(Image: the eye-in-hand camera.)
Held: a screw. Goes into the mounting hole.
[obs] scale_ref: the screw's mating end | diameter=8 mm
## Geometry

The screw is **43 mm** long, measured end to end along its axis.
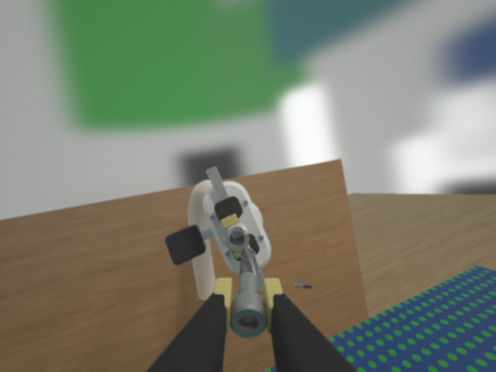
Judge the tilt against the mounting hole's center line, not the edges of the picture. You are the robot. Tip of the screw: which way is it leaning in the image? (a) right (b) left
a
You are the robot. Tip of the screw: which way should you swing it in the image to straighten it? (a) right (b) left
b
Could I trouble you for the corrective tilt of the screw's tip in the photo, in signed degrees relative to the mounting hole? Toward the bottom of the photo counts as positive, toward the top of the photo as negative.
+16.5°
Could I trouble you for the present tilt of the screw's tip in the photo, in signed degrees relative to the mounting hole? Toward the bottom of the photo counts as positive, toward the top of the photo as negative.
-16.5°
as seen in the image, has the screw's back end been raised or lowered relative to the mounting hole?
it's been lowered.
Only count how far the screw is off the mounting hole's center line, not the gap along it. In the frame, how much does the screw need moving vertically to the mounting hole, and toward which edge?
8 mm, toward the top edge
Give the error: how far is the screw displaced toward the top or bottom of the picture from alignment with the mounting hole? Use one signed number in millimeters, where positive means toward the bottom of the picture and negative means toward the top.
+8 mm
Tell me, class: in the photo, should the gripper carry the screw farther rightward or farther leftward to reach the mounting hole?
It should carry it farther leftward.
